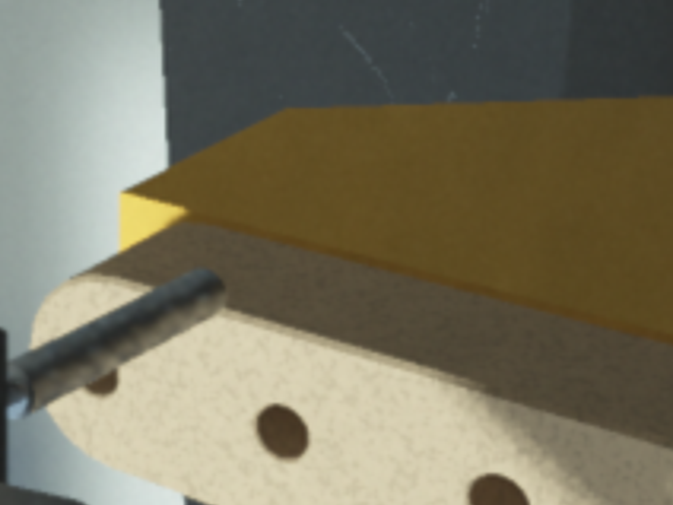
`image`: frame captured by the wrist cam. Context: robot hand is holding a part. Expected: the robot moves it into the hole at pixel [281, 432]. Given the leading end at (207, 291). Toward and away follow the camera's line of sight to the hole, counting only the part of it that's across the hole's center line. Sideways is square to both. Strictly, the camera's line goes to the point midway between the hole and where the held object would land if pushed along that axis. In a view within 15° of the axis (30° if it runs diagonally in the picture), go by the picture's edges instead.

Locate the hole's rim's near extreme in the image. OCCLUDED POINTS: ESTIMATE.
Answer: (301, 420)
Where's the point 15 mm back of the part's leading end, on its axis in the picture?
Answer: (120, 336)
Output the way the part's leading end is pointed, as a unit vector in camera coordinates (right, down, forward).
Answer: [0.65, -0.25, 0.72]
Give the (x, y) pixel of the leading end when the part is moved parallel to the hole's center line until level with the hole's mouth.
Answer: (260, 259)
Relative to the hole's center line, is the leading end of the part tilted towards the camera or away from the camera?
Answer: Away
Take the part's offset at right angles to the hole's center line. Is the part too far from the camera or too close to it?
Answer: Too close to the camera, by 10.2 mm.
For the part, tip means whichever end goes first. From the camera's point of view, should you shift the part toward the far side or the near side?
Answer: The far side
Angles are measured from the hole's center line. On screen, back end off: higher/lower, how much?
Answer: Higher, 2°
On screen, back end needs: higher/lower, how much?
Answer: Lower, 2°
